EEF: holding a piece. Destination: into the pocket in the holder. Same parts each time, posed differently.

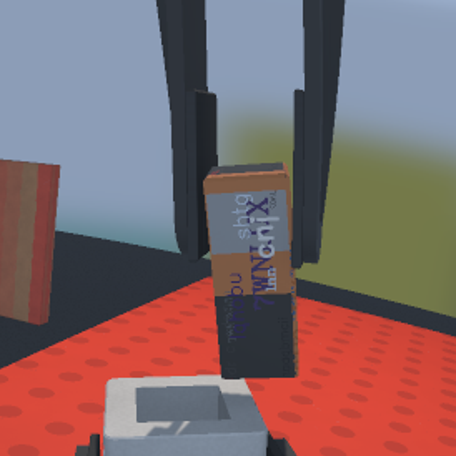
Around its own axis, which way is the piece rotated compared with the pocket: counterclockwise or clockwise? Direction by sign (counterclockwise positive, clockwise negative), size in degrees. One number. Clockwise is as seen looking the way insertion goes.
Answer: -12.2
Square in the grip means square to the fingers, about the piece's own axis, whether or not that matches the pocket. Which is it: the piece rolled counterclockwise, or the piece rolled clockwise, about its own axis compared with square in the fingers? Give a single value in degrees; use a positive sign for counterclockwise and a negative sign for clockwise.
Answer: 8.2
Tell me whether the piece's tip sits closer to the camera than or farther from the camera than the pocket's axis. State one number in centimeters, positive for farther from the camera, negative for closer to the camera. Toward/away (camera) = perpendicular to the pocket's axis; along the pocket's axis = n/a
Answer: 0.37
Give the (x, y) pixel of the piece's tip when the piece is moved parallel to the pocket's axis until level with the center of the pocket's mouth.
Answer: (259, 397)

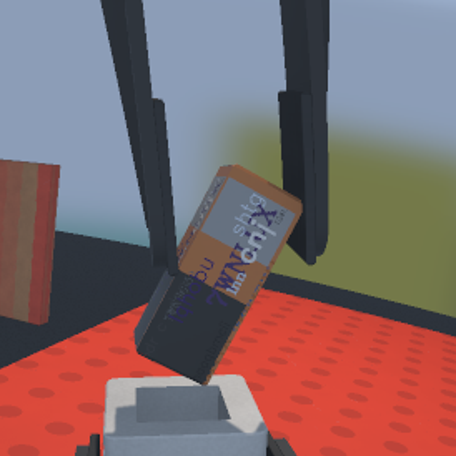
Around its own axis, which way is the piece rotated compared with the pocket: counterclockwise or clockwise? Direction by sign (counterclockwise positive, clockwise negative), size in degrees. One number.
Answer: 0.0
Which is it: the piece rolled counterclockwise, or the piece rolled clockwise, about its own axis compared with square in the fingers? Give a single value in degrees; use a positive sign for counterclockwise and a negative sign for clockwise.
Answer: 1.6
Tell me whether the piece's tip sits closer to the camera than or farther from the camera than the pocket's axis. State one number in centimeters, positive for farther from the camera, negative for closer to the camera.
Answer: -0.09
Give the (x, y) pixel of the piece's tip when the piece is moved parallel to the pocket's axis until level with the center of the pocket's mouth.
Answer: (167, 404)
